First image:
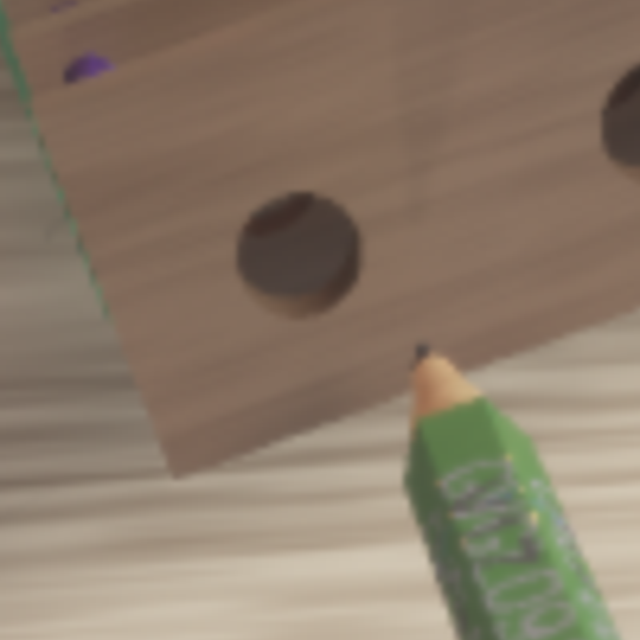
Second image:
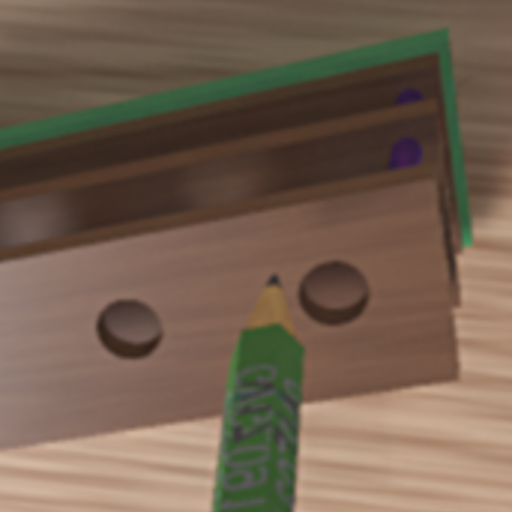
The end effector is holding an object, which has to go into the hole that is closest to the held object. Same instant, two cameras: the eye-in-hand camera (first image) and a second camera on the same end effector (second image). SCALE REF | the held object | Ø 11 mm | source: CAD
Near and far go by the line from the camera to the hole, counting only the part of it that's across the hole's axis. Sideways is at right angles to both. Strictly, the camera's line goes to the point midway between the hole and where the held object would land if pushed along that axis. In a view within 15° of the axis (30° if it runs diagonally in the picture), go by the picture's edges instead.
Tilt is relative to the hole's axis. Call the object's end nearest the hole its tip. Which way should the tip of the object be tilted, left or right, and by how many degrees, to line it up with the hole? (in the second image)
Right, 3 degrees
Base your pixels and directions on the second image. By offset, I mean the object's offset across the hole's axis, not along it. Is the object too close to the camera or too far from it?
Too close
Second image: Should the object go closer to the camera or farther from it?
Farther
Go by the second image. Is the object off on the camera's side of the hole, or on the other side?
the camera's side
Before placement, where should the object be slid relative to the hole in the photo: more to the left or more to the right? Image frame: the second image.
It should be slid more to the right.
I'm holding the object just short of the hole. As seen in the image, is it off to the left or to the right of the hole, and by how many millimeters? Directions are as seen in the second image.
To the left, 10 mm
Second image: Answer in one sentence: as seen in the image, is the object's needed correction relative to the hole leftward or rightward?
Its needed correction is rightward.
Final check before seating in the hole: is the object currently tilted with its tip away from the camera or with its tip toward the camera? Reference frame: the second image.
It is tilted with its tip 2° away from the camera.
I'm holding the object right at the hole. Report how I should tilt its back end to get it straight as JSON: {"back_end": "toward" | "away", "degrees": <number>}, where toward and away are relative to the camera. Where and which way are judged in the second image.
{"back_end": "away", "degrees": 2}
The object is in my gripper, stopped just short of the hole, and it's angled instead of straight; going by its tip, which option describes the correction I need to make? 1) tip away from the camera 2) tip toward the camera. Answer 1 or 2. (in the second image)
2
